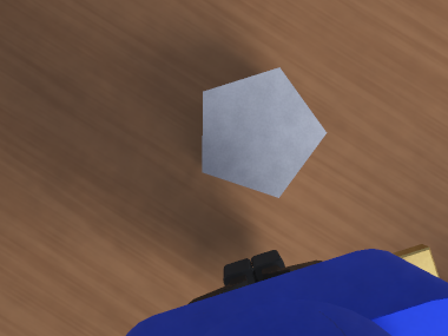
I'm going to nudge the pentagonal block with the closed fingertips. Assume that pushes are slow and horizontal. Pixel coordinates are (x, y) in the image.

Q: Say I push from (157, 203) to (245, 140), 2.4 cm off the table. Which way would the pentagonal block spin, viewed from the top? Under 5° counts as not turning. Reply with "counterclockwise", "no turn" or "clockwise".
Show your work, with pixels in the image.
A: In the image, it goes mostly right.
The center of mass is at (255, 135).
The push's line passes through the center of mass.
Pushing right, through the center of mass, slides it with almost no turn.
Answer: no turn
